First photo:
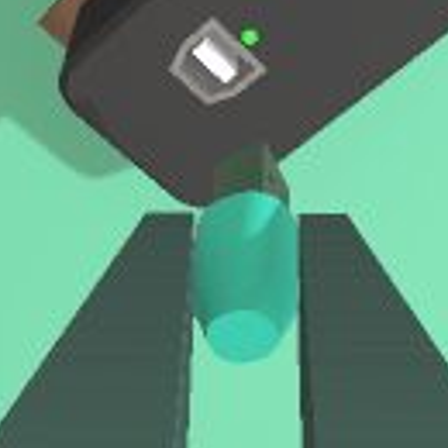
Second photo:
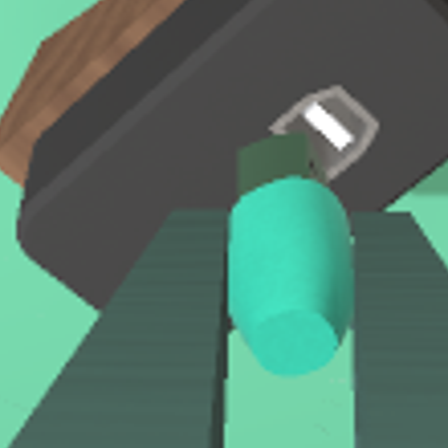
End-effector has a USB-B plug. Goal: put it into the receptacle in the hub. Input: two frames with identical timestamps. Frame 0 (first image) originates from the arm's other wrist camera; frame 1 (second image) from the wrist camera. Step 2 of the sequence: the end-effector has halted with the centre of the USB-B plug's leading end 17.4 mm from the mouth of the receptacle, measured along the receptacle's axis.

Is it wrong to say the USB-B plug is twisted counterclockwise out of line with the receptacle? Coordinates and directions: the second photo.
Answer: Yes
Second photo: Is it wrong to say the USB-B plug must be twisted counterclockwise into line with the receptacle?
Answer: No
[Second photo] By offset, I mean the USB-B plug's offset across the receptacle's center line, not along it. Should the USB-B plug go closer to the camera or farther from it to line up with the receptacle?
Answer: Farther
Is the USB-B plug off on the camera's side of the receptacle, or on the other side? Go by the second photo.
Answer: the camera's side
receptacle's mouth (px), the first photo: (214, 65)
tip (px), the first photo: (251, 174)
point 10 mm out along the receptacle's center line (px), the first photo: (210, 104)
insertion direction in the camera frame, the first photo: [0.04, -0.64, 0.76]
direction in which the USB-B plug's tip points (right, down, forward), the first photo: [0.04, -0.64, 0.76]
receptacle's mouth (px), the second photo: (329, 130)
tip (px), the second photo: (285, 164)
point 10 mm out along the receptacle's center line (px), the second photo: (333, 173)
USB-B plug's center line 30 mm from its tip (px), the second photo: (293, 333)
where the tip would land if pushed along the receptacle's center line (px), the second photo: (282, 87)
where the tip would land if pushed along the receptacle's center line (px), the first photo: (254, 103)
